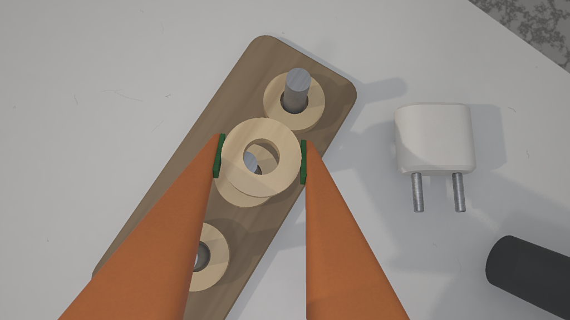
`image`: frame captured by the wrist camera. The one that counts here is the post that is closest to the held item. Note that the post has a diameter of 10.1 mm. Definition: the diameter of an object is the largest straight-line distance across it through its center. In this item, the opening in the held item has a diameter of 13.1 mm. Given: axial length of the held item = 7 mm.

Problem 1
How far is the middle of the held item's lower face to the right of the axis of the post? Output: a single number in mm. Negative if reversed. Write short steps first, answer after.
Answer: Bottom at (261, 159), post at (244, 164)
Gap along the axis ≈ 4.1 mm
Pushed straight on, it lands at (261, 161)
Its miss has a component of 17.4 px to the right
Scale that way ≈ 2.64 px/mm
Offset = 17.4 / 2.64 = 6.6 mm
=> 6.6
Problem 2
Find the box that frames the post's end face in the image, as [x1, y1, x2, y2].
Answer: [230, 151, 257, 177]
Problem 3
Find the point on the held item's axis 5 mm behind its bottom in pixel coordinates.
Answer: (261, 157)
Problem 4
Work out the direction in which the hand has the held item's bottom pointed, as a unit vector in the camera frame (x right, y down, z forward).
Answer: [-0.07, 0.16, 0.99]
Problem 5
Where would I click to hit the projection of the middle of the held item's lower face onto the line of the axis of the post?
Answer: (243, 161)
